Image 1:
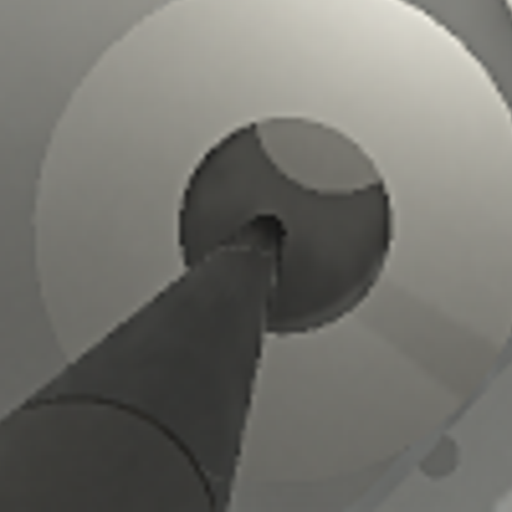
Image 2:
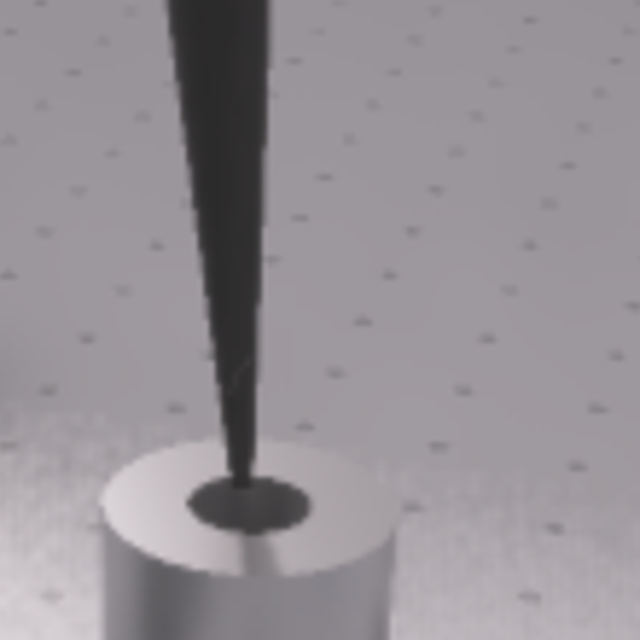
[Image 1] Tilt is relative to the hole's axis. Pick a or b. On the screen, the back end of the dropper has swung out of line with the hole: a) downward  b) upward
a
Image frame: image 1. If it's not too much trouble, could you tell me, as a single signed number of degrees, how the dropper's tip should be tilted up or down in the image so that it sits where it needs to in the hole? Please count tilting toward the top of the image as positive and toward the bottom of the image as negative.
-3°
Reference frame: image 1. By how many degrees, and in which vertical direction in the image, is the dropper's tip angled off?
3° up
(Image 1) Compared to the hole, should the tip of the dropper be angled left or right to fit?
Left.
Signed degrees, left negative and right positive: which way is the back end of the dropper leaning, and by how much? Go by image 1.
-3°
